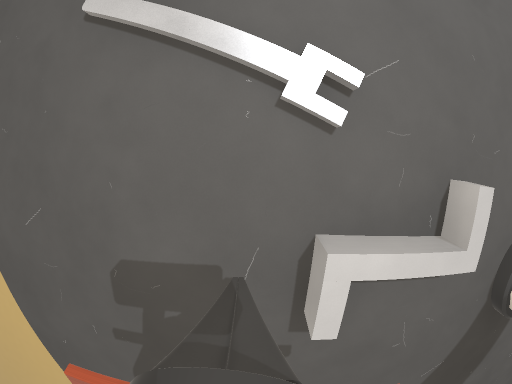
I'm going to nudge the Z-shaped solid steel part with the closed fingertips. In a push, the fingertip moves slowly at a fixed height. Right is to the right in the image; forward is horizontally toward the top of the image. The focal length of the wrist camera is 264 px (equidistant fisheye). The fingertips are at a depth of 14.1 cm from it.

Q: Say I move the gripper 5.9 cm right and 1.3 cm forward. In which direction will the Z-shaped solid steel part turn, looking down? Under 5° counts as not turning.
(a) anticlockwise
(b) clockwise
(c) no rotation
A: c

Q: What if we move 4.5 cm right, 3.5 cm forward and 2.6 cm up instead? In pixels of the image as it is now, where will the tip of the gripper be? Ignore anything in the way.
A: [338, 244]

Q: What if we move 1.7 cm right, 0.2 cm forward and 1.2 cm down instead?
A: [268, 272]

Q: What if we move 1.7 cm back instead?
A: [240, 309]
